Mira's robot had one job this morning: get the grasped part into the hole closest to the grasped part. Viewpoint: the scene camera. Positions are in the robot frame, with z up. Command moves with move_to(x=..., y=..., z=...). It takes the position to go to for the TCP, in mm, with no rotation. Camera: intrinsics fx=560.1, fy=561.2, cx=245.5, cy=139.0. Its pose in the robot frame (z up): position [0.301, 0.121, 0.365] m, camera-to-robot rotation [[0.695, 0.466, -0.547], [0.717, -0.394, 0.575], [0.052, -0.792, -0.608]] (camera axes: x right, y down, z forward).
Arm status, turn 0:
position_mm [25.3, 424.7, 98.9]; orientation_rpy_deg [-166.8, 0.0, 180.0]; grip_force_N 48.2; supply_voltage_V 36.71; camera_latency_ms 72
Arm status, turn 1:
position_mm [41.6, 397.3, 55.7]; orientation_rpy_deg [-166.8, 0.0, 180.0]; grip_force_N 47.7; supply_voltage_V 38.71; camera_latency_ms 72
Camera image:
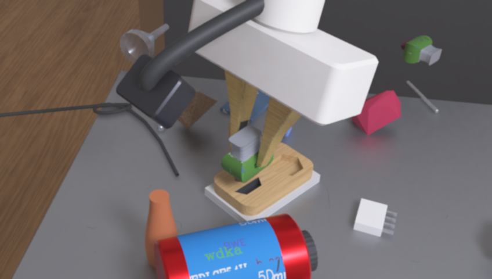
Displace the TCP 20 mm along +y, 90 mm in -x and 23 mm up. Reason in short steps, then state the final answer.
Now at [41.6, 397.3, 55.7]
Move by [-90.0, 20.0, 23.0]
x: 41.6 - 90.0 = -48.4
y: 397.3 + 20.0 = 417.3
z: 55.7 + 23.0 = 78.7
=> move_to(x=-48.4, y=417.3, z=78.7)
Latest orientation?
[-166.8, 0.0, 180.0]
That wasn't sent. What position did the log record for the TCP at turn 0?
[25.3, 424.7, 98.9]
